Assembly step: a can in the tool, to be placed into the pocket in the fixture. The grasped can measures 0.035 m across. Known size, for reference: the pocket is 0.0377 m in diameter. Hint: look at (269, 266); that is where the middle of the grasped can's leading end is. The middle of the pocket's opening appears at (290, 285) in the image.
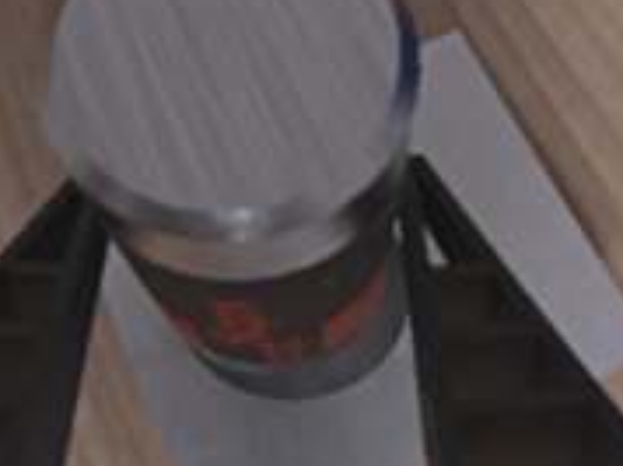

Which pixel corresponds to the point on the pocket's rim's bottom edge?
(288, 400)
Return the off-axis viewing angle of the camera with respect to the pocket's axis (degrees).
15
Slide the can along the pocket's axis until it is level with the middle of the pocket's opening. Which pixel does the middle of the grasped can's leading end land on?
(271, 277)
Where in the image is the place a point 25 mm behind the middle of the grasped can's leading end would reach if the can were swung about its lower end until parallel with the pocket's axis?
(258, 215)
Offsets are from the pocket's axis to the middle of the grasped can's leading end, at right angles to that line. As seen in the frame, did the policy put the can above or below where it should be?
Above
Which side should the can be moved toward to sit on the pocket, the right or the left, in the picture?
right
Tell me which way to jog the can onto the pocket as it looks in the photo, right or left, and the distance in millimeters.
Right, 3.0 millimeters
